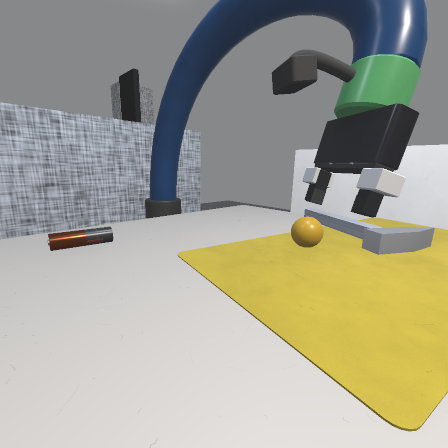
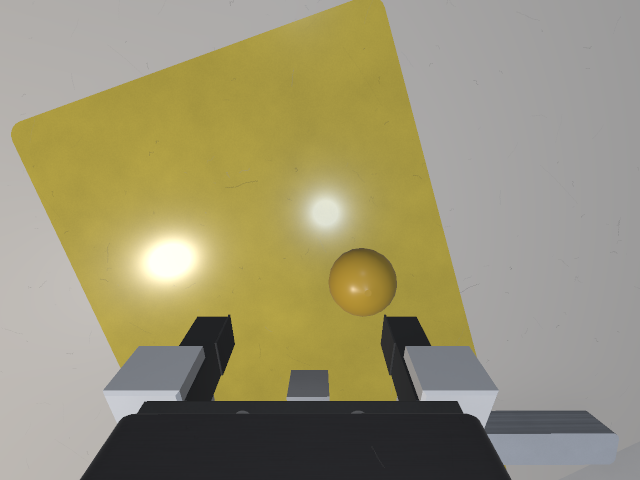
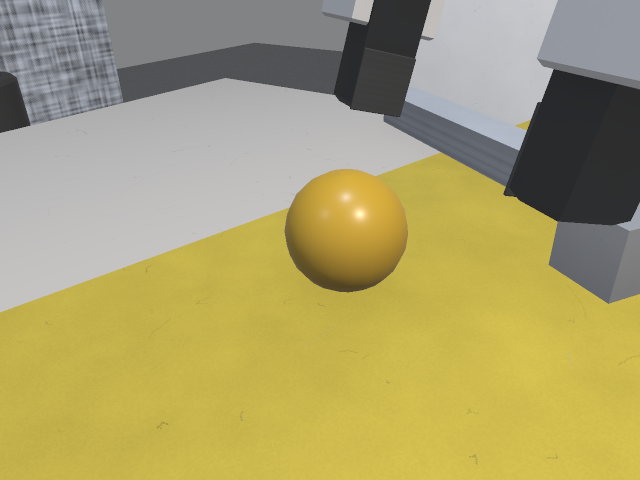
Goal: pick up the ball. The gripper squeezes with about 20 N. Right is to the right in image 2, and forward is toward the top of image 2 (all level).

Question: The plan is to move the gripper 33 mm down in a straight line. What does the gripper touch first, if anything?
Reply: The ball
